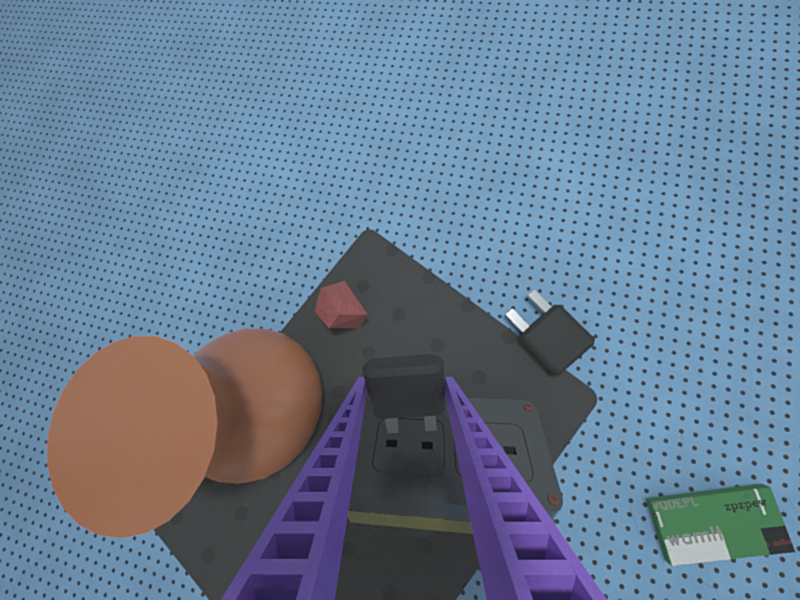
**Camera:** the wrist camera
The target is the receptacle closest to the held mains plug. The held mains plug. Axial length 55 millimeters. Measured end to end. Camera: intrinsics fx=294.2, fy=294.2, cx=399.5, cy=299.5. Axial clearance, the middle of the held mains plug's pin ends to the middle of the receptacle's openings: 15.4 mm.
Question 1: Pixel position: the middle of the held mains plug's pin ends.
(412, 429)
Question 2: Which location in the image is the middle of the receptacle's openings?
(409, 444)
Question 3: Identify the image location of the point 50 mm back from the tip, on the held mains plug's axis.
(403, 369)
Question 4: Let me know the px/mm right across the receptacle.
1.6
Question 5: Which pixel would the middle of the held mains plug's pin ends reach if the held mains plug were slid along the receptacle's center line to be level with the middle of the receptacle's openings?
(413, 442)
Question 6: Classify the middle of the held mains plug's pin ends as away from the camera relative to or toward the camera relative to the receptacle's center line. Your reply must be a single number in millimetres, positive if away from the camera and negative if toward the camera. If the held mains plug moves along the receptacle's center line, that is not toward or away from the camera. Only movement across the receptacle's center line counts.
1
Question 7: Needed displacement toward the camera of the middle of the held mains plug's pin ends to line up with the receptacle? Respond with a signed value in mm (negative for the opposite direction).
1
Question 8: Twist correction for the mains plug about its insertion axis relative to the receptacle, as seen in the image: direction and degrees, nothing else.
clockwise 6°
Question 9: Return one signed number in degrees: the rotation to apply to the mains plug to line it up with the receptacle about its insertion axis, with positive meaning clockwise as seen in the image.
6
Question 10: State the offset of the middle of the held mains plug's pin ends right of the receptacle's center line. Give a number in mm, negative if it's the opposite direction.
3
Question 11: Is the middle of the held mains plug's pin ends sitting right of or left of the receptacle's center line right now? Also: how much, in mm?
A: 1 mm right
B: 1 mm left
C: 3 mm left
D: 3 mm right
D
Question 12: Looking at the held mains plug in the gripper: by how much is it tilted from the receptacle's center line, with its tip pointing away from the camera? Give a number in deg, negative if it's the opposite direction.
-4
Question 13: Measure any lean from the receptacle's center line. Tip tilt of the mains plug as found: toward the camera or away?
As found, the tip is tilted 4° toward the camera.
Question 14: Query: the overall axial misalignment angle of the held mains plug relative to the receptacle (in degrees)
4 degrees
